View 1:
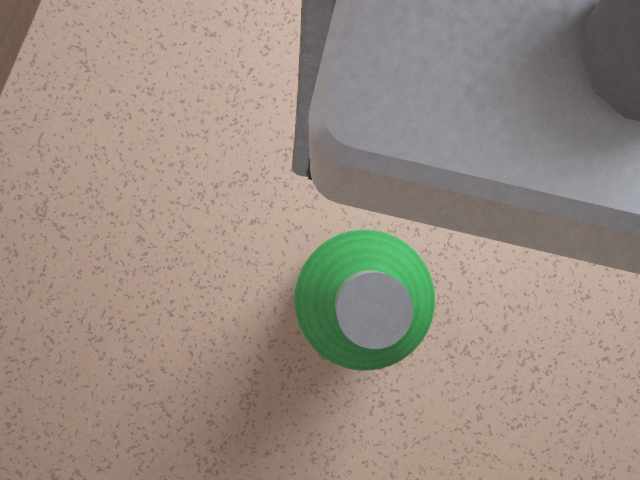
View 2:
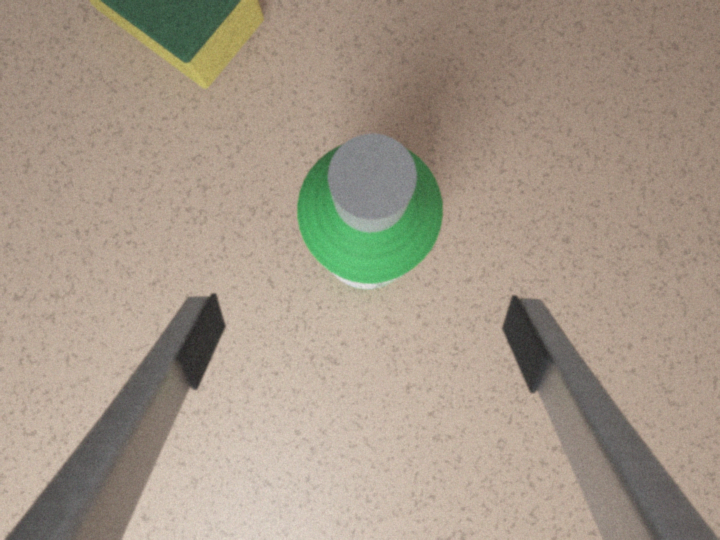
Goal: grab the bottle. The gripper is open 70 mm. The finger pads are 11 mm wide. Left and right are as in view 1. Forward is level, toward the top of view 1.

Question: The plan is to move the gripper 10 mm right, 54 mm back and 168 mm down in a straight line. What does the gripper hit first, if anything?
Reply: The bottle
